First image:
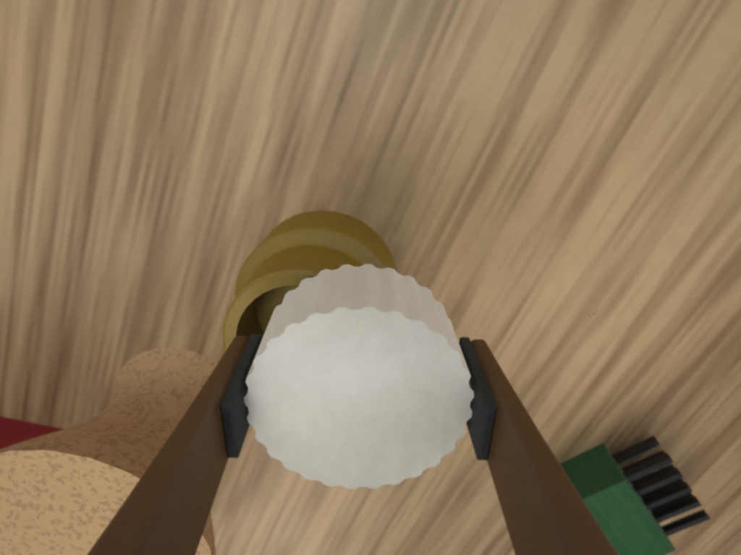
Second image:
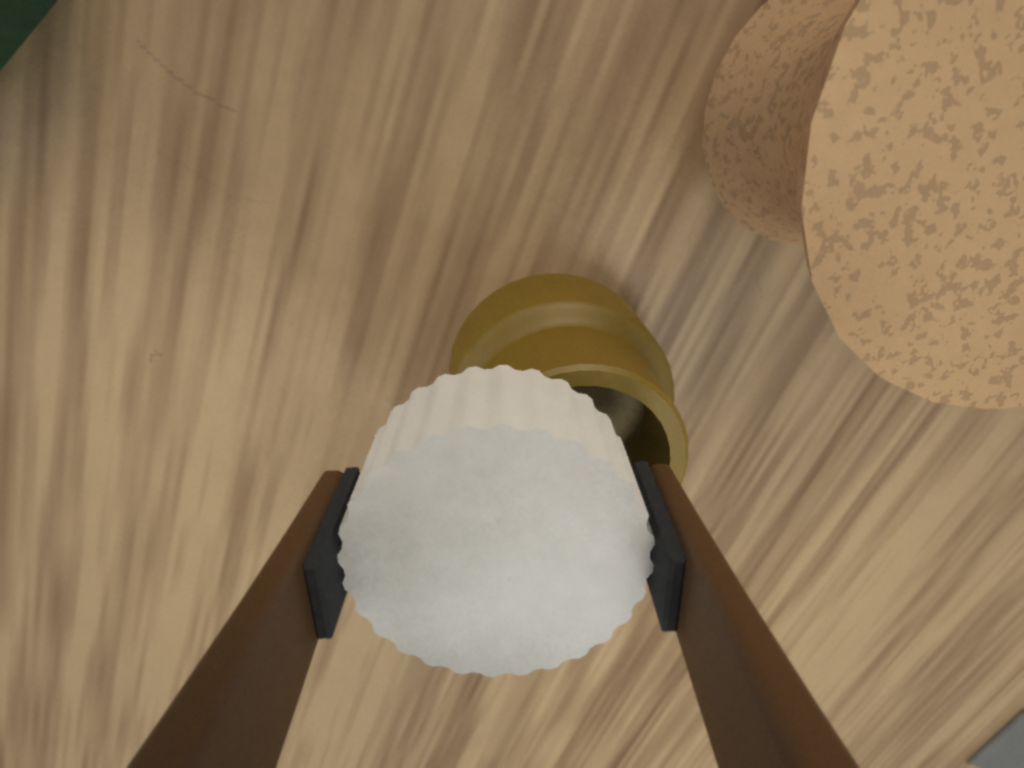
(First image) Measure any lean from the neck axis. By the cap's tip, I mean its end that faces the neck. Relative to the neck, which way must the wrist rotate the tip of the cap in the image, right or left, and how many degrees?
Right, 4 degrees
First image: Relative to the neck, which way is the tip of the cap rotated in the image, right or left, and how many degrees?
Left, 4 degrees
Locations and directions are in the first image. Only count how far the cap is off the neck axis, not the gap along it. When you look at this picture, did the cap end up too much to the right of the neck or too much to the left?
right
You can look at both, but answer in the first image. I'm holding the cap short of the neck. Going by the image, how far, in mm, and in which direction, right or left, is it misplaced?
14 mm, right
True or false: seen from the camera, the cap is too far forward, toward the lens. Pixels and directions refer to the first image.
True
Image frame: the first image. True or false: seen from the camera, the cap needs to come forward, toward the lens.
False
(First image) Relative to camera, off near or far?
Near
